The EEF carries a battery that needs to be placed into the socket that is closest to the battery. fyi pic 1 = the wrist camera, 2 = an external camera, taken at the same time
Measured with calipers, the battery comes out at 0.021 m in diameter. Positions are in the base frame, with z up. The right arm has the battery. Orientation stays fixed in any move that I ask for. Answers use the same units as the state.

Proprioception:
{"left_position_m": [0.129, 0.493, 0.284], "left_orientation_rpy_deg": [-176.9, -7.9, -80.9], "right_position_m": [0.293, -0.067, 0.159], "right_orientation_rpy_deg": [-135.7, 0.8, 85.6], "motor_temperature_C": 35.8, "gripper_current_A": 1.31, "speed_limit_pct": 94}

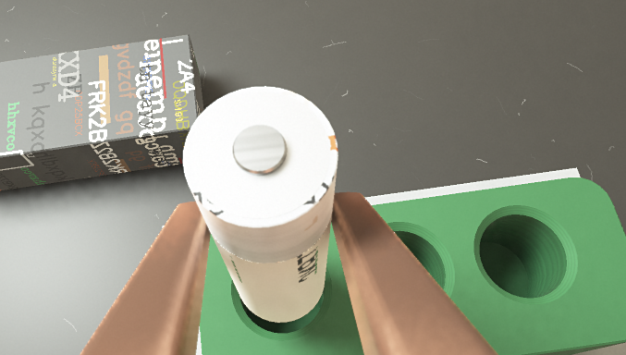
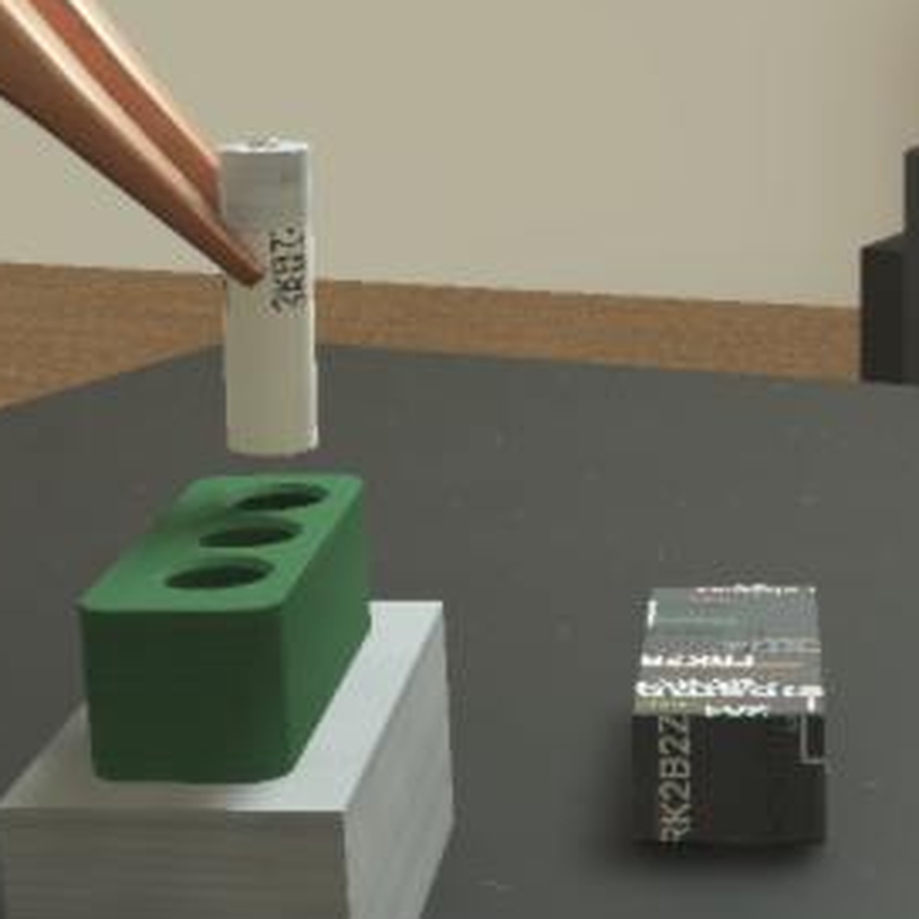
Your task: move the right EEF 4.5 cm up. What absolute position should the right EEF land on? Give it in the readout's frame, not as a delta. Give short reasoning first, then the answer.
Now at [0.293, -0.067, 0.159]
Move by [0.000, 0.000, 0.045]
x: 0.293 + 0.000 = 0.293
y: -0.067 + 0.000 = -0.067
z: 0.159 + 0.045 = 0.204
So: [0.293, -0.067, 0.204]

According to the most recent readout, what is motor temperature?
35.8 C
